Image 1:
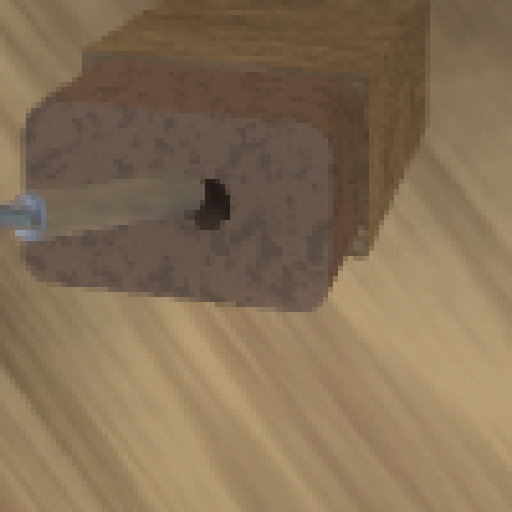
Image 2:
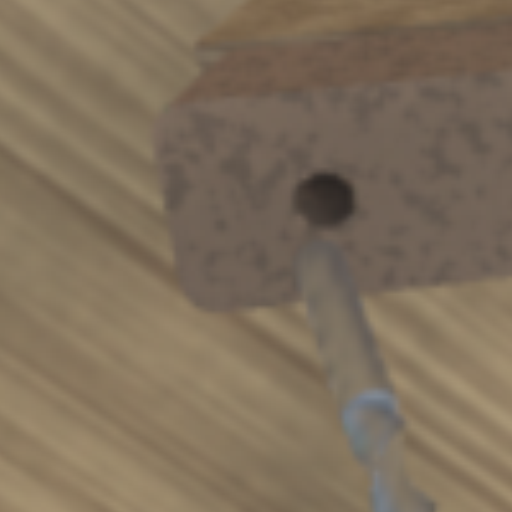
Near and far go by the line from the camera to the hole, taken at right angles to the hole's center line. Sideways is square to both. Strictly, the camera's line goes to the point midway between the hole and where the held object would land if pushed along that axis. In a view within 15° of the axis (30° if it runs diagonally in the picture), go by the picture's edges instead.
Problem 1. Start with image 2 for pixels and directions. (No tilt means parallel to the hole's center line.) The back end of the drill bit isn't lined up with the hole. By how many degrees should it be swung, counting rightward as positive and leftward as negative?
-22°
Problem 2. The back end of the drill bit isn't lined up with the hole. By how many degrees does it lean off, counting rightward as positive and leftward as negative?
+22°
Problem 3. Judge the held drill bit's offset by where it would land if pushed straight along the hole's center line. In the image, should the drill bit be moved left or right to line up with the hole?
Left
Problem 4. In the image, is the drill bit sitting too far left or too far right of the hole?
Right
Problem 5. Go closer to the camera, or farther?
Closer.
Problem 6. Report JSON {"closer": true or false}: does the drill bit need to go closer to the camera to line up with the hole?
{"closer": true}
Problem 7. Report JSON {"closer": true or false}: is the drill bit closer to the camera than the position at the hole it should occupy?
{"closer": false}
